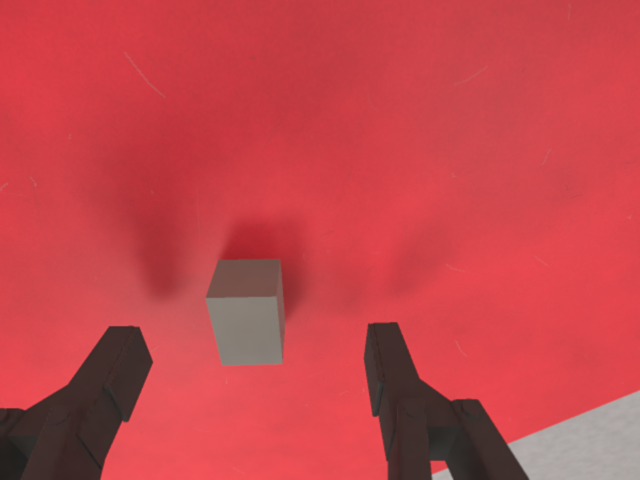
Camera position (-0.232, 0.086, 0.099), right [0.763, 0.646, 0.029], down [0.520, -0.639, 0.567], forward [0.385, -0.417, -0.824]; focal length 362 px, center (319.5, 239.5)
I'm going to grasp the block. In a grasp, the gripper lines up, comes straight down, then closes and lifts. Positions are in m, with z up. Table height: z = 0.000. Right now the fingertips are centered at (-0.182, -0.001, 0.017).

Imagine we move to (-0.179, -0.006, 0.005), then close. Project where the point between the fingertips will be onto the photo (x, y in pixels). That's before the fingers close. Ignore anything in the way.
(260, 328)

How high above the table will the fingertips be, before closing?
0.005 m

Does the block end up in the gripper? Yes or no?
Yes
